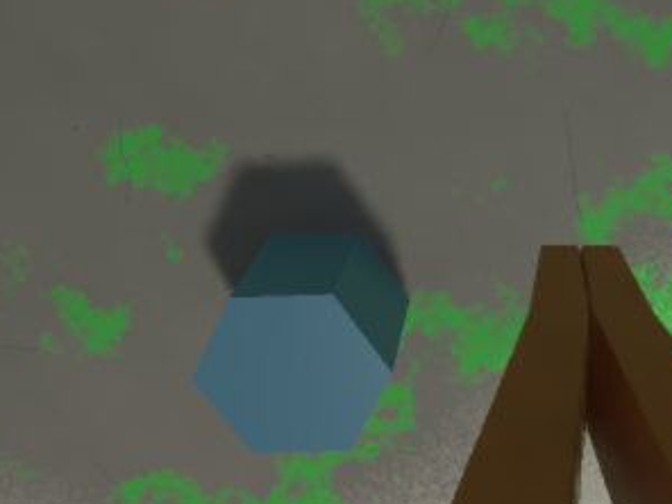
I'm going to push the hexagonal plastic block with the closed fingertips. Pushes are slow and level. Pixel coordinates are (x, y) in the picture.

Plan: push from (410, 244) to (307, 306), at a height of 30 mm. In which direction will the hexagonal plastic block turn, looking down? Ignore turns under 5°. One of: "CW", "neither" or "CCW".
CCW
